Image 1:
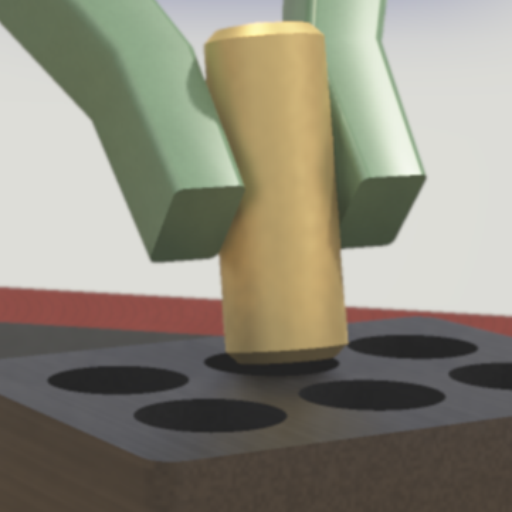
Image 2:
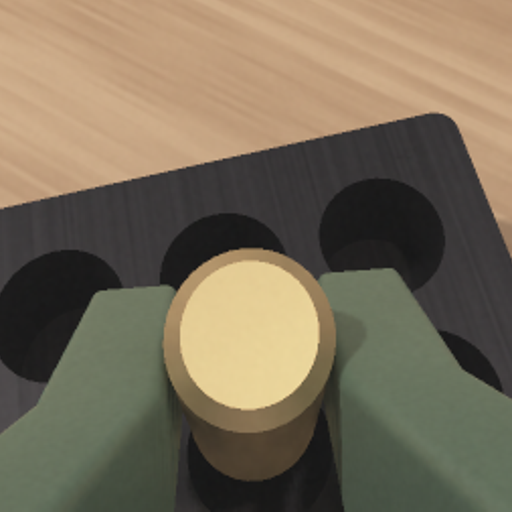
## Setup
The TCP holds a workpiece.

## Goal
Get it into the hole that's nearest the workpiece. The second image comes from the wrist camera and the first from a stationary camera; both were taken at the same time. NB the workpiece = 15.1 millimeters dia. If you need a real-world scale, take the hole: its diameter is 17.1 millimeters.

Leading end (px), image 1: x=287, y=359
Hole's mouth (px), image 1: x=271, y=362
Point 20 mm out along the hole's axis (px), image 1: x=272, y=203
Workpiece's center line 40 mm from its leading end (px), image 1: x=263, y=36
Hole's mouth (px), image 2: x=259, y=448
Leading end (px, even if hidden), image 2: x=253, y=409
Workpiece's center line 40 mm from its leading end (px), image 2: x=249, y=334
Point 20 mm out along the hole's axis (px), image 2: x=253, y=388
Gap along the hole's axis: 1.1 mm
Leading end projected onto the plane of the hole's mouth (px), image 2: x=253, y=412
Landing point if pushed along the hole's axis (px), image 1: x=287, y=368
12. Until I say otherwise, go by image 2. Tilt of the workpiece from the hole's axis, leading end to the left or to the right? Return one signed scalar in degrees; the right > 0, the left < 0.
-1
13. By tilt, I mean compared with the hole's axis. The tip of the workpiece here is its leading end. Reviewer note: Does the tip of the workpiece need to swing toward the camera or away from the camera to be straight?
The tip needs to swing 9° toward the camera.
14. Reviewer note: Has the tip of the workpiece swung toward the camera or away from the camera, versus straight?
The tip has swung 9° away from the camera.
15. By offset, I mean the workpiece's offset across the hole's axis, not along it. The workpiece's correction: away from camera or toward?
Toward the camera.
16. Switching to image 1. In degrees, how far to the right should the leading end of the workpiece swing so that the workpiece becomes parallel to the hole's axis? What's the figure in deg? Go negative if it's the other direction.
-5
